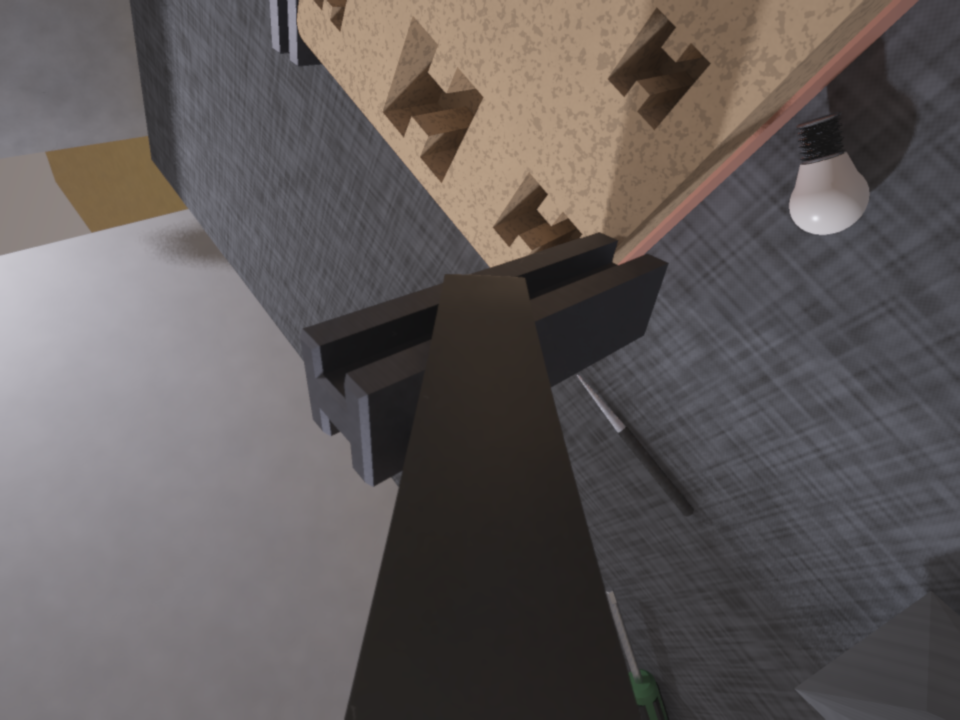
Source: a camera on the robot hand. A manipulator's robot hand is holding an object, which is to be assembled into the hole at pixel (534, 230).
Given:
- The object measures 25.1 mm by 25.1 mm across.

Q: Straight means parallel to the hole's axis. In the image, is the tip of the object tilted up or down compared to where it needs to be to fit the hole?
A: down

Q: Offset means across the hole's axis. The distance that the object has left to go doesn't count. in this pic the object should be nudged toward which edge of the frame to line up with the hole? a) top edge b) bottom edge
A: a

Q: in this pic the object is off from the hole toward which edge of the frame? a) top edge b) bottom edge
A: b

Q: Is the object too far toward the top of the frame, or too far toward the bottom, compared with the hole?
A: Too far toward the bottom

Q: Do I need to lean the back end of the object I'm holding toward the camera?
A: Yes.

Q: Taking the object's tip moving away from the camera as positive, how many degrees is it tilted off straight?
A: -3°

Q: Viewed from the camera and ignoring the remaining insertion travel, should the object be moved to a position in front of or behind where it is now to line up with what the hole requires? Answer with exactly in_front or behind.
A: behind

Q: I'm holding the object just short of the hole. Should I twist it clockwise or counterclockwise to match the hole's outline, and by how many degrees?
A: Clockwise, 30 degrees.

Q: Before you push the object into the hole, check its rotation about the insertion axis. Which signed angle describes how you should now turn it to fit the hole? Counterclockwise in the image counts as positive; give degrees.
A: -30°
